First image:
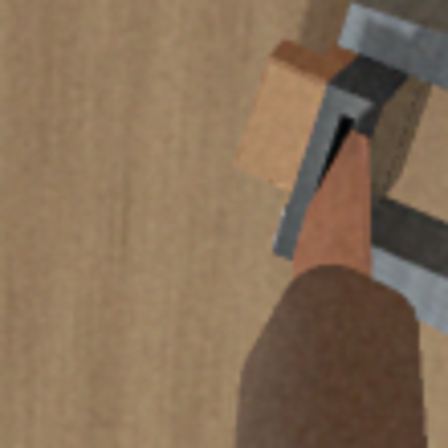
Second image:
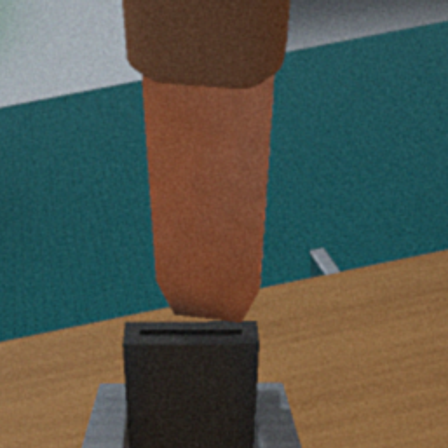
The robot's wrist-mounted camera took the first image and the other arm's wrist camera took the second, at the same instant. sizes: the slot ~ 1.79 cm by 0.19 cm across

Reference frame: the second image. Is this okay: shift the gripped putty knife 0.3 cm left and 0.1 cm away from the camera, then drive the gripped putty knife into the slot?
Not yet. Tilt the gripped putty knife's back end 15 deg away from the camera, pivoting on its leading end. Turn it 10 deg counterclockwise, as seen from its back end. Then make that move, and slide it straight in.
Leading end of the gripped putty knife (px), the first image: [331, 170]
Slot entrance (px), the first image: [326, 181]
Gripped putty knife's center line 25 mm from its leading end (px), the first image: [329, 257]
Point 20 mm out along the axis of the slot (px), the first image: [282, 232]
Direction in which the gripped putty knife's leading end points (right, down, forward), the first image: [0.02, -0.55, 0.84]
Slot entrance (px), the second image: [190, 332]
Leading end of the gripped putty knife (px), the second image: [207, 317]
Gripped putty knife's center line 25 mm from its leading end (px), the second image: [207, 199]
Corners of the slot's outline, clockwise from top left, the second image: [139, 329], [241, 329], [242, 335], [139, 335]
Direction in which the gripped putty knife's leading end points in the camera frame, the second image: [0.04, 0.60, 0.80]
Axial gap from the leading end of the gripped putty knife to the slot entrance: 0.3 cm
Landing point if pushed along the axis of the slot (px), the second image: [207, 334]
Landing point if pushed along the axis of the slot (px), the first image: [337, 162]
